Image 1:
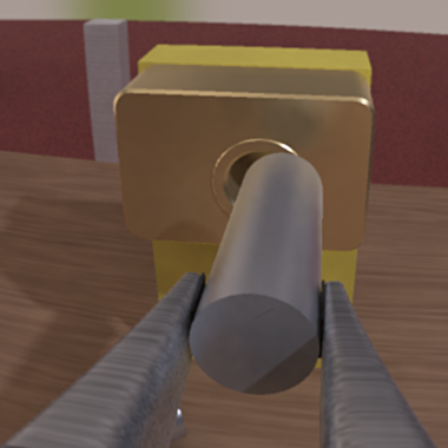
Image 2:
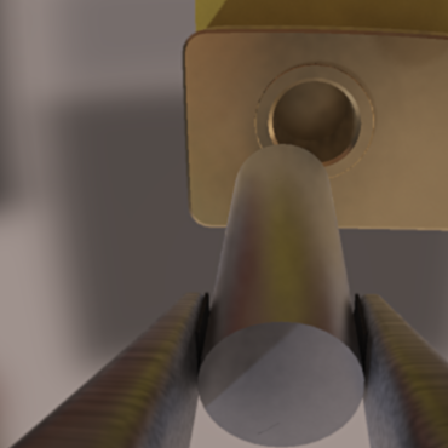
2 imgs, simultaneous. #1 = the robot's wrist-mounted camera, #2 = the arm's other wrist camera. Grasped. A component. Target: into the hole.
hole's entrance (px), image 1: [260, 185]
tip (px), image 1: [282, 190]
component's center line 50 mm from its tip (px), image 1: [270, 253]
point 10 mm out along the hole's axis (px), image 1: [258, 195]
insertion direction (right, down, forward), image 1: [0.06, -0.34, 0.94]
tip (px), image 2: [282, 189]
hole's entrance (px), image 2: [314, 123]
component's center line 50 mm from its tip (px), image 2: [282, 265]
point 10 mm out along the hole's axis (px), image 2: [316, 128]
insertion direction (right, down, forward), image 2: [0.02, -0.44, 0.90]
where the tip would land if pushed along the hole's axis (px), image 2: [282, 162]
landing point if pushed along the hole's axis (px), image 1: [287, 155]
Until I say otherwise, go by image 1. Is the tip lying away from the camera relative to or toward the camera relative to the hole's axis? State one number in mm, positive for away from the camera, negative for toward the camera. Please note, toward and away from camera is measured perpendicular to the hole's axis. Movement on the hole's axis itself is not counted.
-16.9
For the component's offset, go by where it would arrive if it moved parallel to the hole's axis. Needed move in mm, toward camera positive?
-16.9 mm
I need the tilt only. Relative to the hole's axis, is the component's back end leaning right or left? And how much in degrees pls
left, 1°
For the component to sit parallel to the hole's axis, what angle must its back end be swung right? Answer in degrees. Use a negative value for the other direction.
1
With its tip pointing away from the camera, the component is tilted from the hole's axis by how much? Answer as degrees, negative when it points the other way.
5
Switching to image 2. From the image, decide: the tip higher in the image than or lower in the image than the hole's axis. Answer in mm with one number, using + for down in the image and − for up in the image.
15.2
